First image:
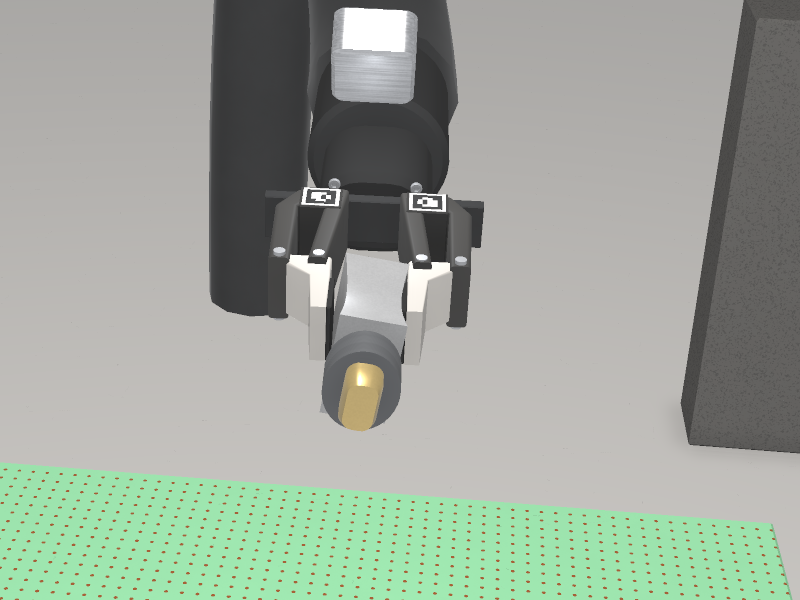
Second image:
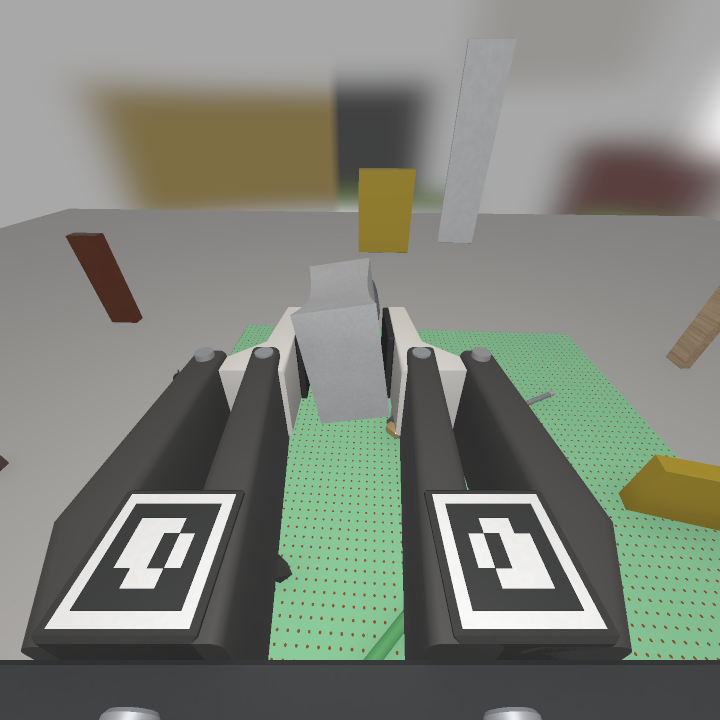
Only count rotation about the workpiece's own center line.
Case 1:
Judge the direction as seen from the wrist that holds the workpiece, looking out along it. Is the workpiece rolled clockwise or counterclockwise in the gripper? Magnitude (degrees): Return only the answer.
8° counterclockwise
